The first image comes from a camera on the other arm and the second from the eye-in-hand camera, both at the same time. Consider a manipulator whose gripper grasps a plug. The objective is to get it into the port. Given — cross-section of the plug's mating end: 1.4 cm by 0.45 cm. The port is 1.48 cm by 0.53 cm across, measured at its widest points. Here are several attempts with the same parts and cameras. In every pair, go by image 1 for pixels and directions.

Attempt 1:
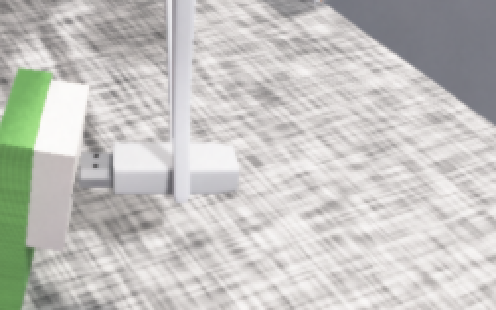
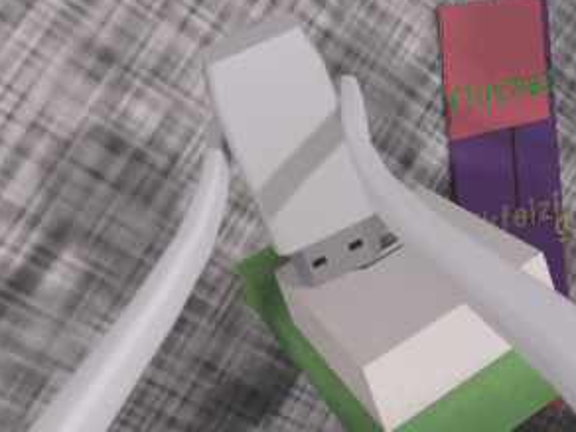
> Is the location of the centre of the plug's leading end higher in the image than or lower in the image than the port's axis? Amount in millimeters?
4.7 mm higher

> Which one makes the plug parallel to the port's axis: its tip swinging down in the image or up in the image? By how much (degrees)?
9° up

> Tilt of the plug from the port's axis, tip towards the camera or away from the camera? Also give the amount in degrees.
2° away

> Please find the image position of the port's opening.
[74, 185]

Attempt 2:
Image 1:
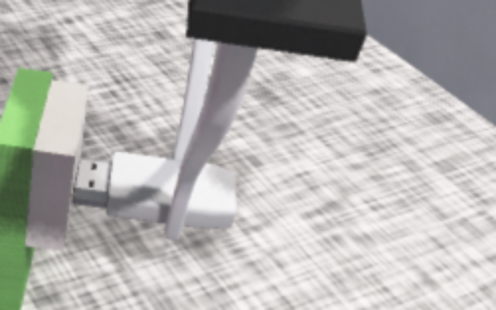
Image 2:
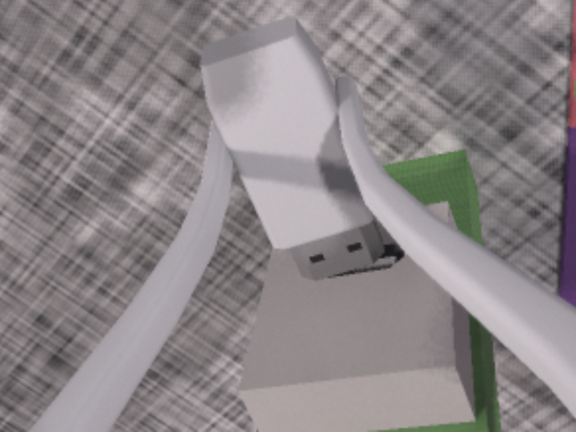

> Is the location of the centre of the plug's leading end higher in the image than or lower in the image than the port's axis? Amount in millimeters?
1.9 mm higher

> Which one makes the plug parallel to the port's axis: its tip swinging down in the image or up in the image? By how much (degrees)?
1° up

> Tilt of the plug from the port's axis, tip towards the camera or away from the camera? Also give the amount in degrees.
1° away

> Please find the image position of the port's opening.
[74, 185]

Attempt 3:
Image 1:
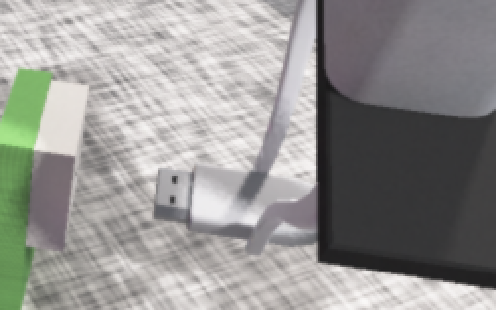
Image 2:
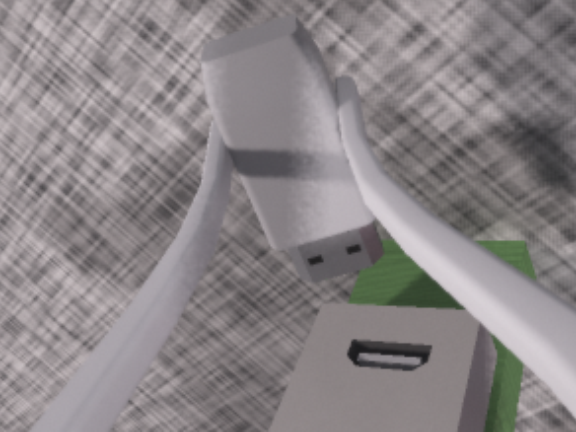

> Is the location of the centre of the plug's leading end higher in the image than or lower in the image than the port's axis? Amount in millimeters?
1.7 mm higher

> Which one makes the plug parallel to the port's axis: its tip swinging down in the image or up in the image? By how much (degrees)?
0°

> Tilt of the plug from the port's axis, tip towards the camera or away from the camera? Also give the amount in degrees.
0°

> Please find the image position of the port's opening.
[74, 185]

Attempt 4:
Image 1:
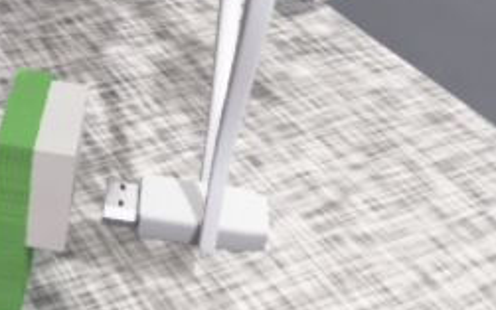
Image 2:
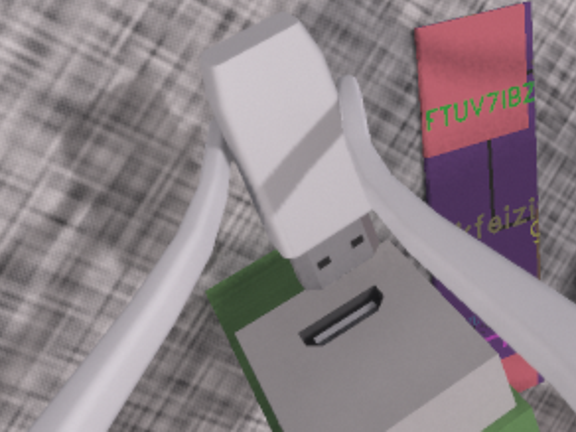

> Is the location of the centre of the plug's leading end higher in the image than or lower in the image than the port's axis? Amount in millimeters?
2.3 mm lower

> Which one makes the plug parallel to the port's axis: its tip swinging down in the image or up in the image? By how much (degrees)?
0°

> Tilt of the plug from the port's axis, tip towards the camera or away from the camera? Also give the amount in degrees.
0°

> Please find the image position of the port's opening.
[74, 185]

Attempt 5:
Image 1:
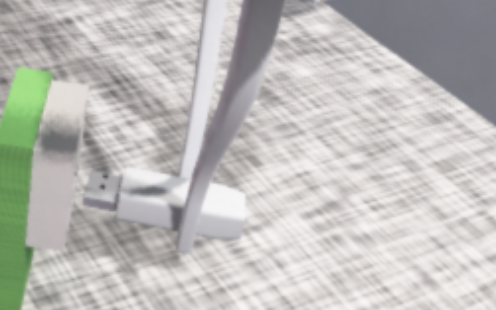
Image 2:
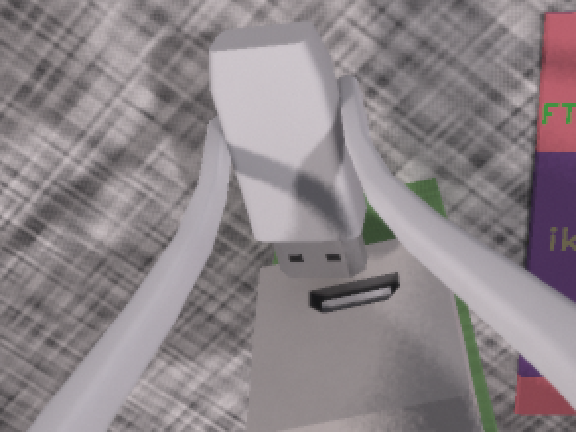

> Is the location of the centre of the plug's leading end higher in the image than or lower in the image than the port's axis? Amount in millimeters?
0.4 mm higher

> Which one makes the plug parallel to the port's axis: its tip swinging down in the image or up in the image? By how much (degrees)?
2° down

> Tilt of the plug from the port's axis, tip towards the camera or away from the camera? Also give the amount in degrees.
3° away

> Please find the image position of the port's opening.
[74, 185]
